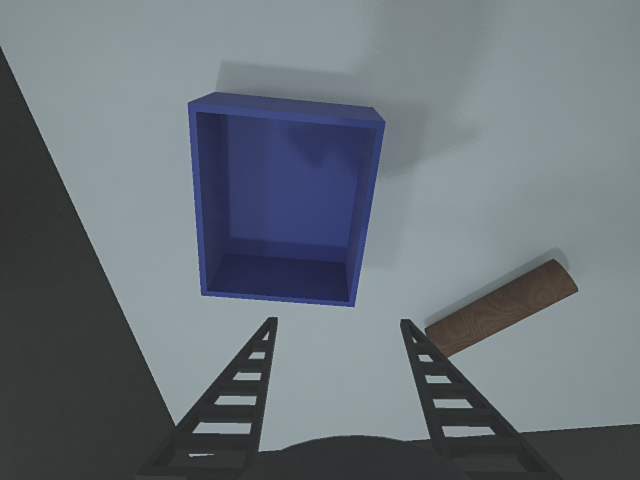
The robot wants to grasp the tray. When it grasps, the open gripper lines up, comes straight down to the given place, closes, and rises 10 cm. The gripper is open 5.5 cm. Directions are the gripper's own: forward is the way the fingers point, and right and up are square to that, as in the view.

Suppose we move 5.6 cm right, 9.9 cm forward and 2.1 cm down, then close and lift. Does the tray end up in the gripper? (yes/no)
no

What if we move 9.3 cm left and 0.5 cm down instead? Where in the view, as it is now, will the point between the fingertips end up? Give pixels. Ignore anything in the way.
[133, 326]

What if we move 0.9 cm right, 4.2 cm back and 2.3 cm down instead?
[364, 442]

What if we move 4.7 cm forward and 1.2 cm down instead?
[334, 283]

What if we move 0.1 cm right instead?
[341, 321]

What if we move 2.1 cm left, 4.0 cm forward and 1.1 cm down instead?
[297, 289]

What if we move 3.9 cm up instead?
[343, 244]

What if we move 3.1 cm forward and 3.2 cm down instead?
[334, 329]

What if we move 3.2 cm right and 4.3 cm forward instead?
[393, 271]
